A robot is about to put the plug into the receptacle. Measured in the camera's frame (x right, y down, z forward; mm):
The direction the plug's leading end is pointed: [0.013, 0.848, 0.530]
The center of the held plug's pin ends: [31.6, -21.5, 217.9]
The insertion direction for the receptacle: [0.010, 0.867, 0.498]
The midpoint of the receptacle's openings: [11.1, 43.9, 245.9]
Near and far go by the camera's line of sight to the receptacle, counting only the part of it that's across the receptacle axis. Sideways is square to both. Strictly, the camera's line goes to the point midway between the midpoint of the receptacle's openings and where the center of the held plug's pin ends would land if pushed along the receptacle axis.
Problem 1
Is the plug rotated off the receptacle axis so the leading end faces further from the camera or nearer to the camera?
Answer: further
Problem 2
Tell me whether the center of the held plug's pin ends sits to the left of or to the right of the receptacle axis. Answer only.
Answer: right
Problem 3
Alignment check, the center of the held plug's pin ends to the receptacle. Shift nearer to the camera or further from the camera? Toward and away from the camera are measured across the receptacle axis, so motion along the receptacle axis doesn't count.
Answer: nearer
